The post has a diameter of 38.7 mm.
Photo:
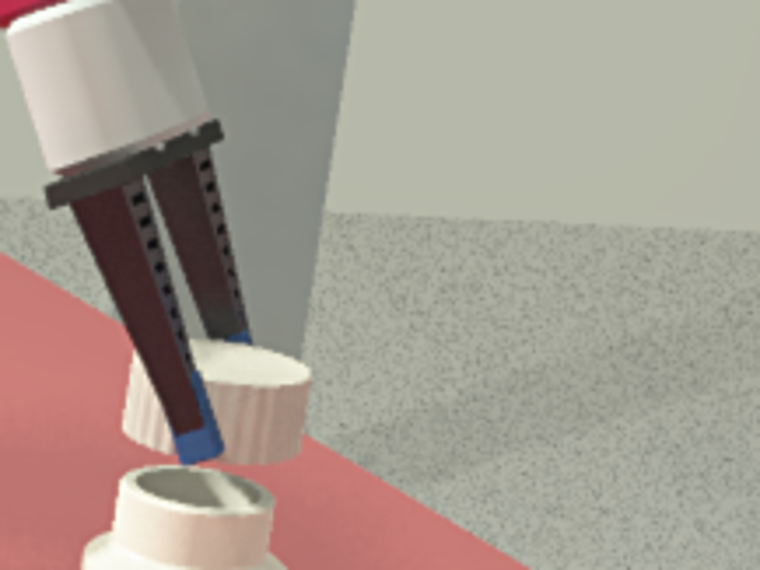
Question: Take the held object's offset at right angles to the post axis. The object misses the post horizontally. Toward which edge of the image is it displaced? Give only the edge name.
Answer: right

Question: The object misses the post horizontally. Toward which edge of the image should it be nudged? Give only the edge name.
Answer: left
